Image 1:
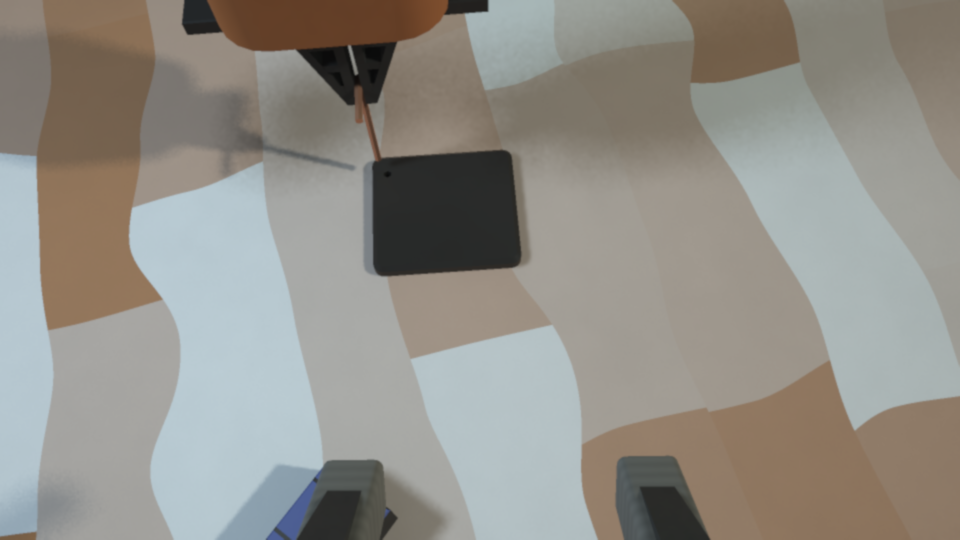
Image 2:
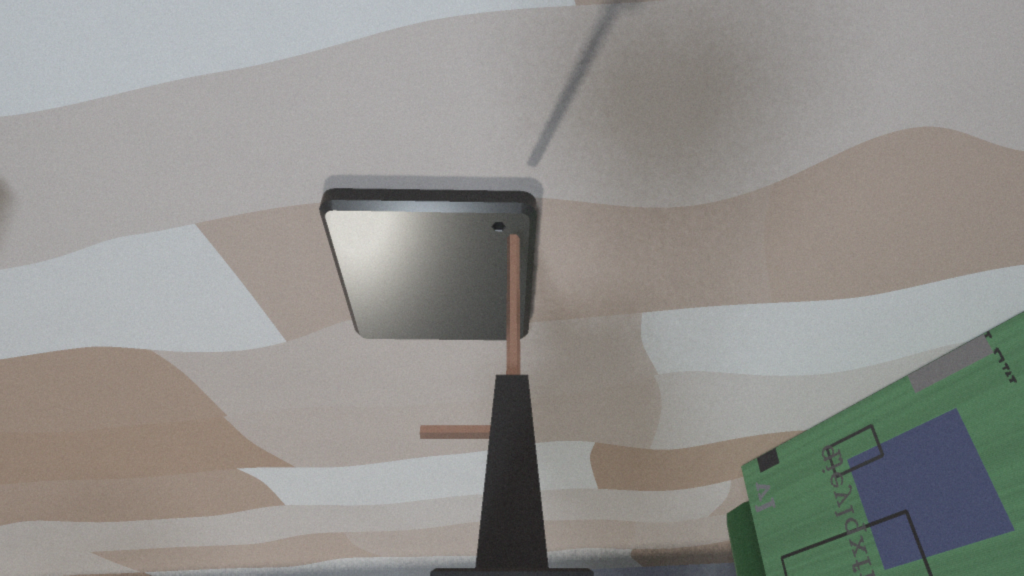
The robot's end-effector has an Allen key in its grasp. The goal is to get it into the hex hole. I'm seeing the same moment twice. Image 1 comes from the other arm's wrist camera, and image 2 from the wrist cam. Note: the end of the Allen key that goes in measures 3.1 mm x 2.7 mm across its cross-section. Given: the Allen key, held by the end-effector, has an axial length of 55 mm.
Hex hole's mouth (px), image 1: (387, 173)
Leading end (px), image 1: (378, 158)
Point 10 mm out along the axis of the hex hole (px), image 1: (384, 161)
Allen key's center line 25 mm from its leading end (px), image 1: (369, 125)
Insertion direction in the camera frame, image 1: [0.01, 0.42, 0.91]
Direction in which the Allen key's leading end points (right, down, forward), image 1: [0.01, 0.42, 0.91]
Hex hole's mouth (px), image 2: (498, 226)
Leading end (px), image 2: (513, 237)
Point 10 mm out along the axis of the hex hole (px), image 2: (498, 255)
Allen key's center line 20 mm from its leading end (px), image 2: (513, 299)
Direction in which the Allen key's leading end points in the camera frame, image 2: [0.00, -0.78, 0.62]
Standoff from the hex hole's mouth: 6.6 mm
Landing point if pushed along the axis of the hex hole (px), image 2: (513, 218)
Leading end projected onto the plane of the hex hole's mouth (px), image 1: (380, 167)
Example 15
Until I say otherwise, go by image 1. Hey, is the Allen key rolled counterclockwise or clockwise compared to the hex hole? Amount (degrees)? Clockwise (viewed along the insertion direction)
Hard to tell from this view: somewhere between 23 deg clockwise and 5 deg counterclockwise. A closer look or another angle would help.
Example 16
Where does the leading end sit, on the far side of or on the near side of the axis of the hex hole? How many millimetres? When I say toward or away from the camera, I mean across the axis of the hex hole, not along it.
4.3 mm to the far side
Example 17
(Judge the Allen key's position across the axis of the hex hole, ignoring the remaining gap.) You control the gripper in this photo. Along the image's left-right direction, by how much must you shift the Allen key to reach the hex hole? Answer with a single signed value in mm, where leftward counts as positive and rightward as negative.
-2.3 mm
